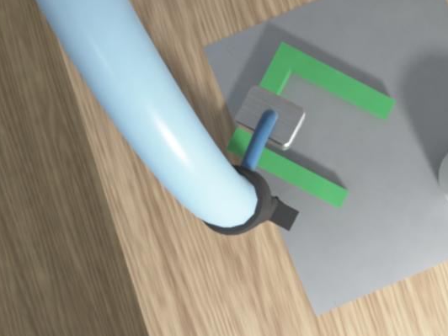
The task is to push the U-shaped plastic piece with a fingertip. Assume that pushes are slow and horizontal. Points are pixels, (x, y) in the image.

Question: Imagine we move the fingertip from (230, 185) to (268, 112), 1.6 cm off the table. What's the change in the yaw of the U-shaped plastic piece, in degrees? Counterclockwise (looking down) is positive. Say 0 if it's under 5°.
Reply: -17
